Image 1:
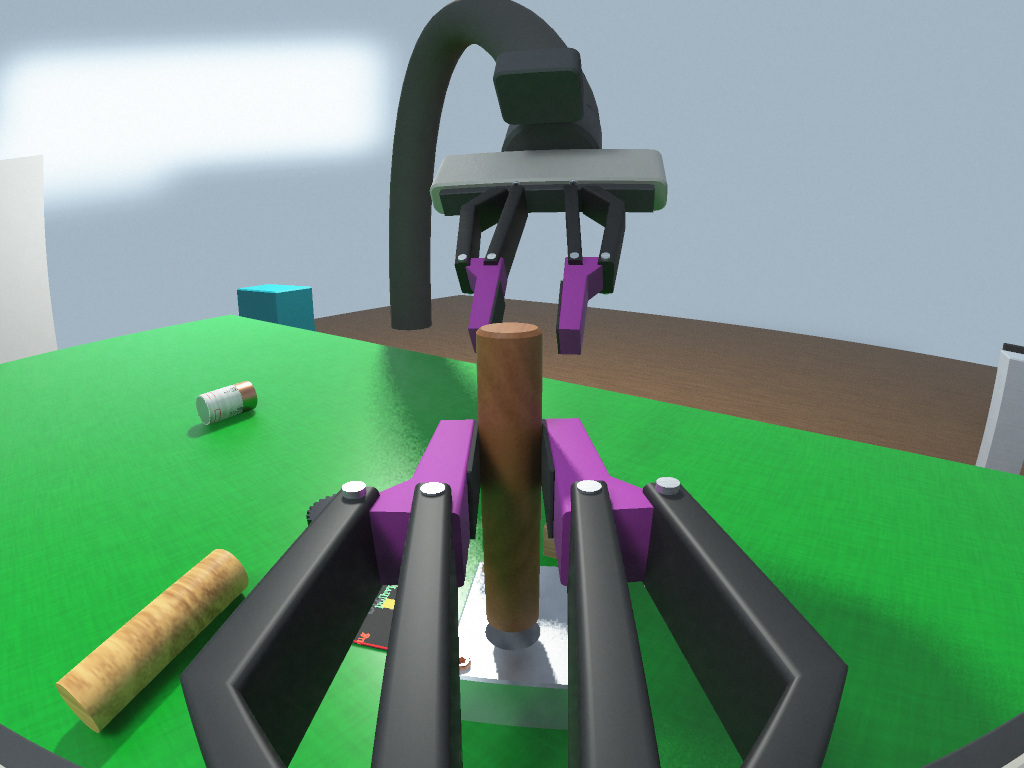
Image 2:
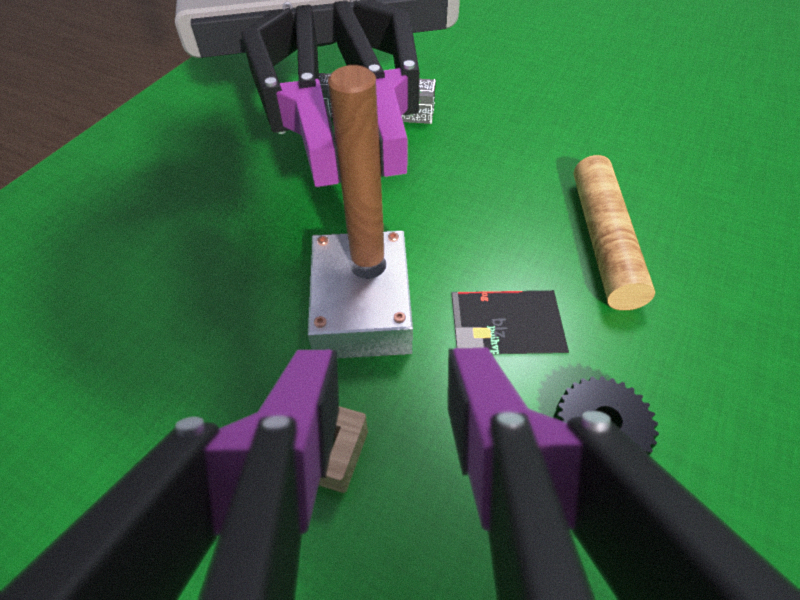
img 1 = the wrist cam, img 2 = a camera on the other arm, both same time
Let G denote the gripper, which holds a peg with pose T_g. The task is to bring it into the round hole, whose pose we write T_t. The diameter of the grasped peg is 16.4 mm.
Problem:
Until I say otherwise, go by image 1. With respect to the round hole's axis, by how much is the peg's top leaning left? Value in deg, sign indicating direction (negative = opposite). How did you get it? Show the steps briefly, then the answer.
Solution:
Tip at x=512, y=617
50 mm back along its center line: x=510, y=477
If it were straight, that would be at x=510, y=477
The difference has a component of 0.2 px right
At about 3.74 px/mm, that's 0.2 / 3.74 = 0.1 mm
Its top leans asin(0.1 / 50) = 0° that way
Answer: 0
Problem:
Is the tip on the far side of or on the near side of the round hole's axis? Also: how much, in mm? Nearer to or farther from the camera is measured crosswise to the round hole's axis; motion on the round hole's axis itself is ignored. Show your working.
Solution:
Image 1: tip at x=512, y=617, round hole at x=512, y=631
Image 2: tip at x=367, y=255, round hole at x=368, y=264
Let g be the gap along the axis, d the offset away from image 1's camera, and s the offset to the right in image 1
s ≈ 0.0 mm
In image 1 it looks 4.5 mm out along the axis: 0.73 g + 0.69 d = 4.5
In image 2 it looks 4.3 mm out along the axis: 0.66 g - 0.75 d - 0.08 s = 4.3
Solving: g = 6.3 mm, d = -0.2 mm
Answer: 0.2 mm to the near side
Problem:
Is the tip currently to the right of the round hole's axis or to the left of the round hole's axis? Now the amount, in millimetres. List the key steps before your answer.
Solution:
Tip at x=512, y=617, round hole at x=512, y=631
Gap along the axis ≈ 6.3 mm
Pushed straight in, it lands at x=512, y=631
Its miss has a component of 0.0 px left
Scale that way ≈ 3.14 px/mm
Offset = 0.0 / 3.14 = 0.0 mm
Answer: 0.0 mm
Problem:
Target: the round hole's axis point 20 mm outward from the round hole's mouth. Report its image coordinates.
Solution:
x=512, y=583
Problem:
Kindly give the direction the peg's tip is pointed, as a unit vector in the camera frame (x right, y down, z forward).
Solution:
[0.01, 0.96, 0.27]
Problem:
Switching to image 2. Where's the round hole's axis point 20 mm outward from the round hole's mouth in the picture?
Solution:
x=365, y=235
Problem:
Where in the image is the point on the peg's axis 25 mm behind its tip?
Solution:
x=364, y=217
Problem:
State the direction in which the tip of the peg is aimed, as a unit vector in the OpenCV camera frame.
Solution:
[0.02, 0.60, 0.80]
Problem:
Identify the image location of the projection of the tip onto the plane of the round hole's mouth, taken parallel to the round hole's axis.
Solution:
x=368, y=264
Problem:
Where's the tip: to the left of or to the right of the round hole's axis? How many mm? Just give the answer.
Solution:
0.0 mm
